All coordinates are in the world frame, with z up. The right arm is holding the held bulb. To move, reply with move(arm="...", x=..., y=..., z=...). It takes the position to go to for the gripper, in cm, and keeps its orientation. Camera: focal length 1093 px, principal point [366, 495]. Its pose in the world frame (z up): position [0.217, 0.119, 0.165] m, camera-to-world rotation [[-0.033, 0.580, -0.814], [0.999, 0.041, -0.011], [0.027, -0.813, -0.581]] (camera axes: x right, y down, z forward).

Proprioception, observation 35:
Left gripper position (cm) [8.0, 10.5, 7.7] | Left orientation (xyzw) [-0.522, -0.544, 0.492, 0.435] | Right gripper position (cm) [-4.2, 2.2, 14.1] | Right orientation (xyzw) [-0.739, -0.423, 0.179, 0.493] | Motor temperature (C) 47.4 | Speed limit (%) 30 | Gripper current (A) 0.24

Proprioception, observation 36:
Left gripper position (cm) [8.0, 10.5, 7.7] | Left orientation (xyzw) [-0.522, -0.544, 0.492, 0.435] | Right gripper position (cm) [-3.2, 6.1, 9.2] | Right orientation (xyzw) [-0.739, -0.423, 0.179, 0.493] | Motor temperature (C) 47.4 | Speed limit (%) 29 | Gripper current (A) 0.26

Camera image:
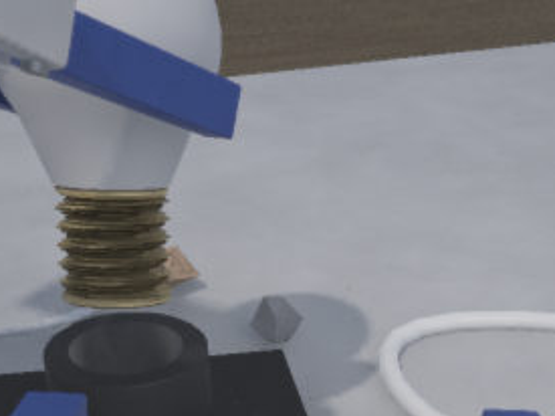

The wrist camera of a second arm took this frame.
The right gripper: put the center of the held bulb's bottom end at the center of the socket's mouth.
move(arm="right", x=-3.5, y=6.1, z=7.8)
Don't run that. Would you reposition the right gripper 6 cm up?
move(arm="right", x=-3.2, y=6.1, z=15.2)
